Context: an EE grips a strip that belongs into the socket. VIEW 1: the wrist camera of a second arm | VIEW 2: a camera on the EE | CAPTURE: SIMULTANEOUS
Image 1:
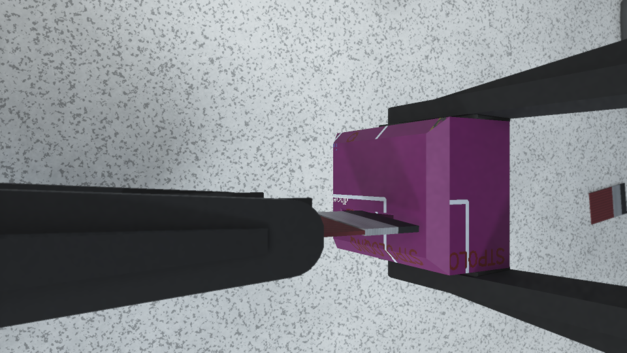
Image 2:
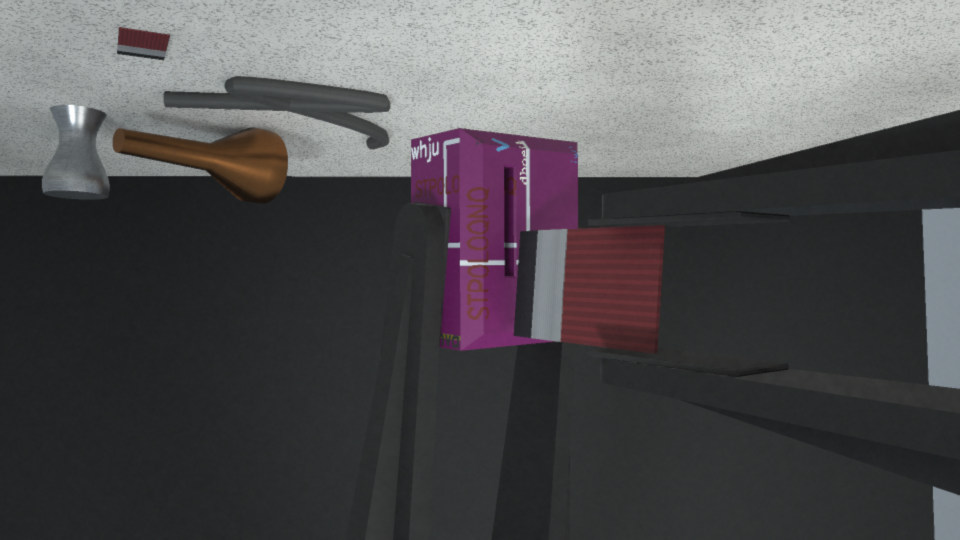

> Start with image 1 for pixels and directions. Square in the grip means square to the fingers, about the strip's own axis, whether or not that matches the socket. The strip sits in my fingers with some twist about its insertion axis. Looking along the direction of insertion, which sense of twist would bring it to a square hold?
Counterclockwise
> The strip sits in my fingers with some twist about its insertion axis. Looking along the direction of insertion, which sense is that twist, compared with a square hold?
Clockwise
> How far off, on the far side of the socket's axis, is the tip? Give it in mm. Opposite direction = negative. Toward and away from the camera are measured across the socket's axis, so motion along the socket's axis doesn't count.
-9.4
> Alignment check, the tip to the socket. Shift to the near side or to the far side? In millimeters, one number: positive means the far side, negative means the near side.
9.4
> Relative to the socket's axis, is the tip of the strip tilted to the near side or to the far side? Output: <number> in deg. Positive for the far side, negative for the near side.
0
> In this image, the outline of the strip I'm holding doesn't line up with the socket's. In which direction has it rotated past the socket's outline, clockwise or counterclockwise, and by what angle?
Clockwise, 5°.
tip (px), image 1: [387, 220]
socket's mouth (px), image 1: [364, 217]
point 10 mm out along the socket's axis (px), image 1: [317, 219]
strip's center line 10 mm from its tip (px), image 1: [336, 223]
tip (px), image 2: [519, 283]
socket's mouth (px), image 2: [510, 221]
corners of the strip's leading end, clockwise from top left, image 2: [520, 231], [525, 231], [518, 336], [513, 335]
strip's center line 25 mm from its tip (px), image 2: [649, 288]
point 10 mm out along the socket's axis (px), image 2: [555, 218]
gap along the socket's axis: 1.8 mm
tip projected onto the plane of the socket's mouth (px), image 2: [511, 283]
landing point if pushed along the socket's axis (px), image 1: [396, 219]
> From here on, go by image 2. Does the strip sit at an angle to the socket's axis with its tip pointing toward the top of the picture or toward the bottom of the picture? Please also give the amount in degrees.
0°
